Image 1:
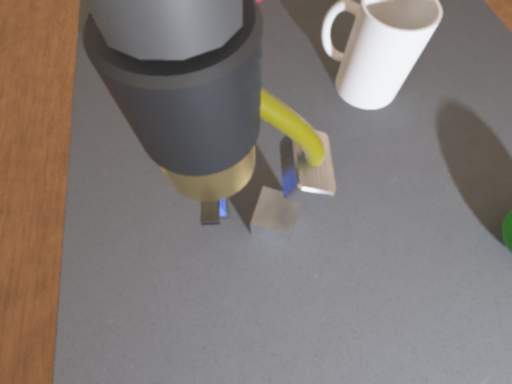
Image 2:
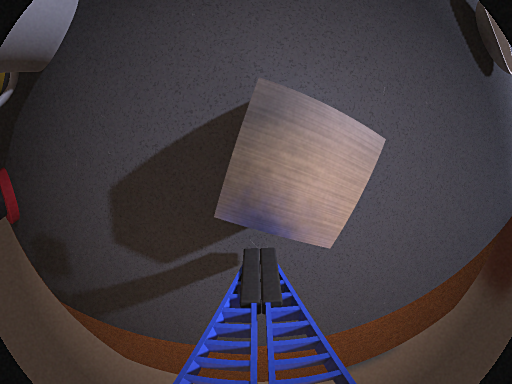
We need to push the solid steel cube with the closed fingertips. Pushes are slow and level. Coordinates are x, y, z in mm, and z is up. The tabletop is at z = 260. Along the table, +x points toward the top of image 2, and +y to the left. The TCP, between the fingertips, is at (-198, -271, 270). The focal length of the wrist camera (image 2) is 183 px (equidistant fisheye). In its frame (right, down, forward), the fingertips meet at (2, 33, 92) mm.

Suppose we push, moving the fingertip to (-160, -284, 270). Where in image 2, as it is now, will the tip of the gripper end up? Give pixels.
(290, 186)

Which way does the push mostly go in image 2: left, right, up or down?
up

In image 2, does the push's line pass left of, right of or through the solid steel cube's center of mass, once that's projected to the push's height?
Right of it

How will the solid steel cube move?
It slides, and turns counterclockwise by about 20° (seen from above).
